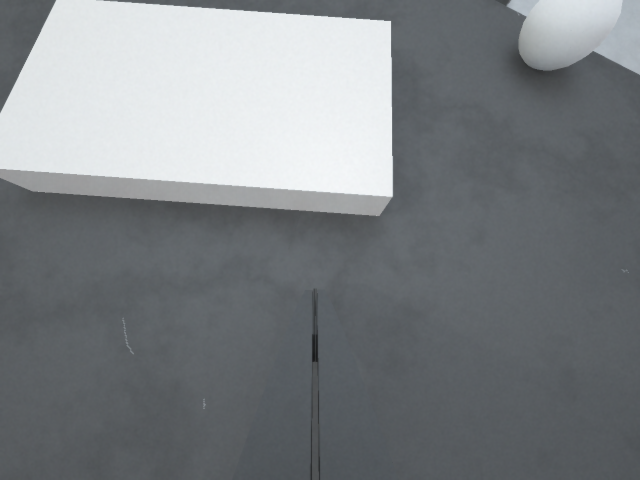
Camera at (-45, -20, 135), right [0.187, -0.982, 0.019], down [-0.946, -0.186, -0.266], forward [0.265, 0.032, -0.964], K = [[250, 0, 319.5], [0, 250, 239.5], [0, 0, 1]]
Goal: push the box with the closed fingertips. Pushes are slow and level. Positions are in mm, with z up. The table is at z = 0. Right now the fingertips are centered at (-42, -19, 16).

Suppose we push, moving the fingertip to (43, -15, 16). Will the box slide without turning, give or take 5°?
No.

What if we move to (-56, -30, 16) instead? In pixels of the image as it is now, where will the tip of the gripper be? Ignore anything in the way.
(331, 337)
